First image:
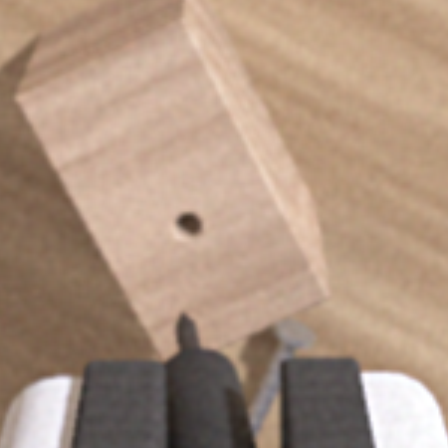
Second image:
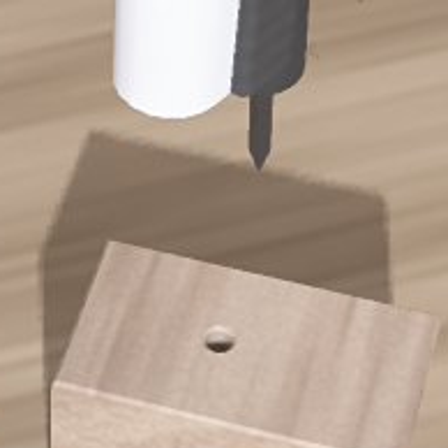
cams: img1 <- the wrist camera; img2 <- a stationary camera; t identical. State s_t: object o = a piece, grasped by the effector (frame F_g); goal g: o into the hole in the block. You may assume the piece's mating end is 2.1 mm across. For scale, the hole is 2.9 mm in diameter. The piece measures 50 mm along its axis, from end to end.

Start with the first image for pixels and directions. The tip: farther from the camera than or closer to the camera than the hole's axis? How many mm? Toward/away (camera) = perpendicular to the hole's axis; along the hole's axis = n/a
2.4 mm closer
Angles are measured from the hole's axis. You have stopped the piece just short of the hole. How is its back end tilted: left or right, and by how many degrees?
Right, 5.9°
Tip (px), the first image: (182, 313)
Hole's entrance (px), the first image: (187, 226)
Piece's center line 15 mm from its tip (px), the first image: (197, 389)
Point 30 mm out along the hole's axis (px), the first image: (182, 350)
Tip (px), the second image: (259, 169)
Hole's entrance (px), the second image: (219, 339)
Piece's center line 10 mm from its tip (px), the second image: (261, 97)
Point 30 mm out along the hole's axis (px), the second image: (242, 135)
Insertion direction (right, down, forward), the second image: [0.00, 0.54, 0.84]
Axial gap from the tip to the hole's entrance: 27.3 mm
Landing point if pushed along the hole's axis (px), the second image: (236, 351)
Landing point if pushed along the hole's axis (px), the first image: (187, 206)
